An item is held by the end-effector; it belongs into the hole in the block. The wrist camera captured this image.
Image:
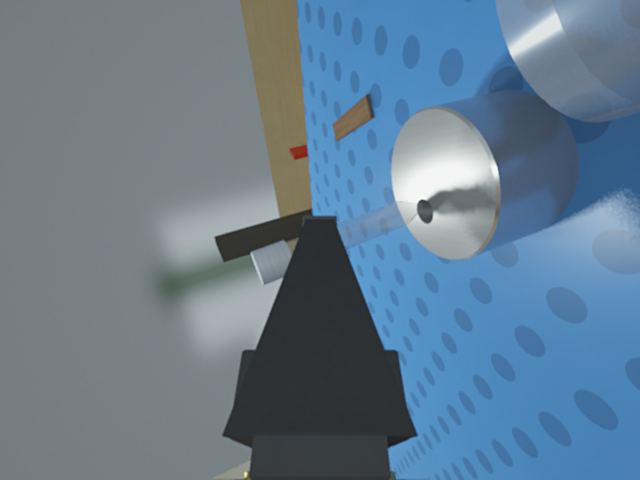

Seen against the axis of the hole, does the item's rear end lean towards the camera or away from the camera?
towards
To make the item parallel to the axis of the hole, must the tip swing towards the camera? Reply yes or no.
yes
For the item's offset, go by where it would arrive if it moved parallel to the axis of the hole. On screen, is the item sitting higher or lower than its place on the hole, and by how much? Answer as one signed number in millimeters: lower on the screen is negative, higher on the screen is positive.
+2.9 mm
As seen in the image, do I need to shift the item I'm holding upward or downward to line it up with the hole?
downward
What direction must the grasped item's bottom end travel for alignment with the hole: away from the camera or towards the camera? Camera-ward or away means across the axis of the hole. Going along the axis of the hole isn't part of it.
towards
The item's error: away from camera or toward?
Away from the camera.
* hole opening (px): (424, 211)
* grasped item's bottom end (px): (420, 206)
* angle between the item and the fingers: 64°
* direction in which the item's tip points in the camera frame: [0.90, -0.34, 0.28]
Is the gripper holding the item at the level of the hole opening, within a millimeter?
yes
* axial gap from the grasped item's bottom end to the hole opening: 0.2 mm
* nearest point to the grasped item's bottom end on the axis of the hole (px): (424, 211)
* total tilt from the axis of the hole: 4°
